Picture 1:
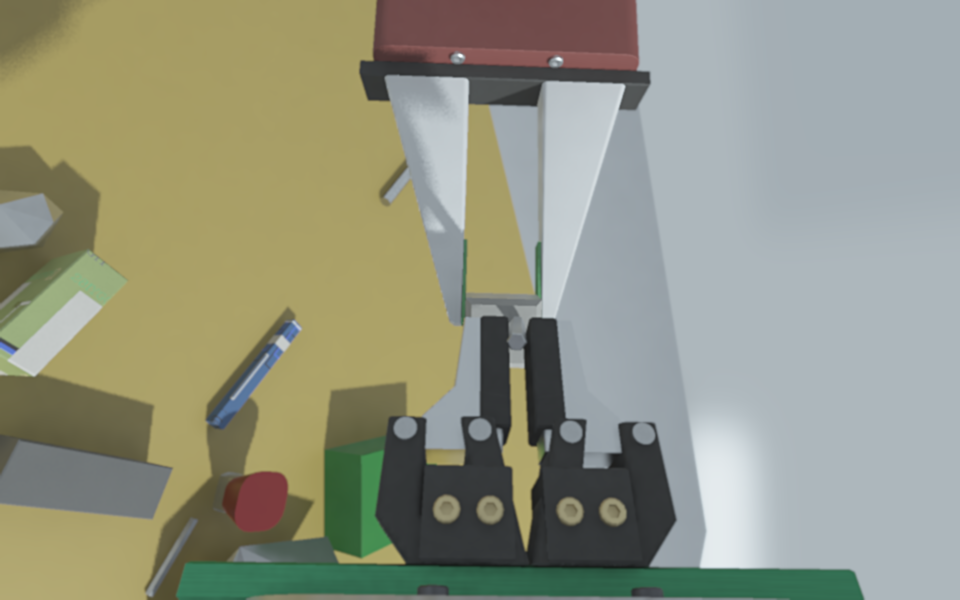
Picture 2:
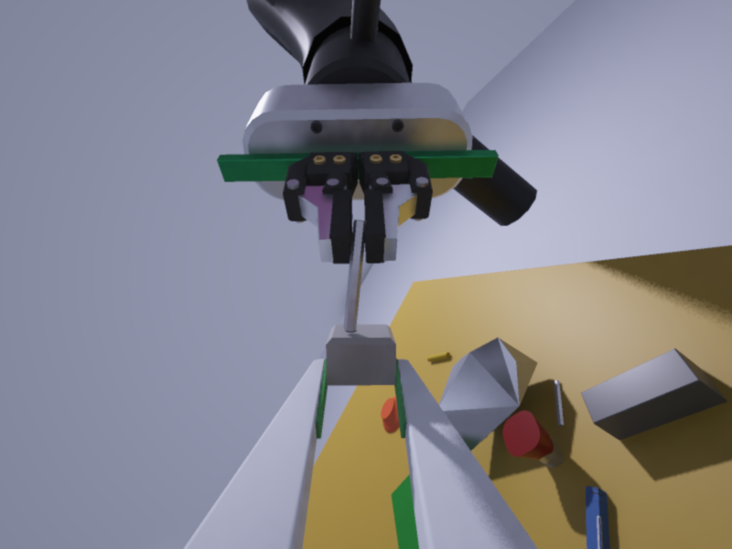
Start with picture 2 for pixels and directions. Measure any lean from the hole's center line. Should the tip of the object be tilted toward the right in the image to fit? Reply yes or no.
yes

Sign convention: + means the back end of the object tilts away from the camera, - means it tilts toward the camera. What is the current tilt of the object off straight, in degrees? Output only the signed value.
-3

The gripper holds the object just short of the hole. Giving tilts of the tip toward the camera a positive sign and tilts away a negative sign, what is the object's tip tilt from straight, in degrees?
-3°

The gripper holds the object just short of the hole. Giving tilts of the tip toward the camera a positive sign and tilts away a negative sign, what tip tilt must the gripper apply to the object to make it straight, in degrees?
+3°

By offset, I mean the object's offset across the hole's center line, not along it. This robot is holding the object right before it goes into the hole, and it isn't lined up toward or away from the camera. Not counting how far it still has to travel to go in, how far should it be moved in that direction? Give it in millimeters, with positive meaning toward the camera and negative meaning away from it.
-3.4 mm
